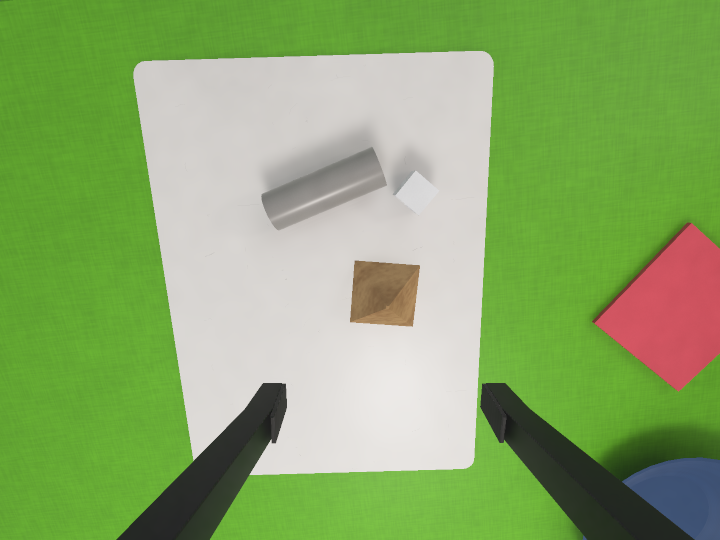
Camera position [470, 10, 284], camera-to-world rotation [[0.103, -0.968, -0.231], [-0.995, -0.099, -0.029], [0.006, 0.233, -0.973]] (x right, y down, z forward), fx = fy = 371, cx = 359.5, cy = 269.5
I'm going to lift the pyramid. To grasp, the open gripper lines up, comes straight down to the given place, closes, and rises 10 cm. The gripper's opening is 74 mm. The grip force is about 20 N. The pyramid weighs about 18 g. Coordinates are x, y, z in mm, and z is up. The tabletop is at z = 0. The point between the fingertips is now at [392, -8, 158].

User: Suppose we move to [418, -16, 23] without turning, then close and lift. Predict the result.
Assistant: The fingers miss it, and close on air.

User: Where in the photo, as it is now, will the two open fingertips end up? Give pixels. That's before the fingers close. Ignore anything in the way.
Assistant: [334, 259] and [437, 259]

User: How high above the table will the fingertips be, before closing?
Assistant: 23 mm

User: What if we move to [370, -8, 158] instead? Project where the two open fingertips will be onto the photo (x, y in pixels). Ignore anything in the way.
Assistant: [283, 444] and [471, 444]

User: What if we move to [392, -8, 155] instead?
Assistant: [287, 392] and [478, 392]

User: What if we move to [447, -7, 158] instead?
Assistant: [294, 253] and [507, 253]

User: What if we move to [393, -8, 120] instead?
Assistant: [301, 348] and [456, 348]
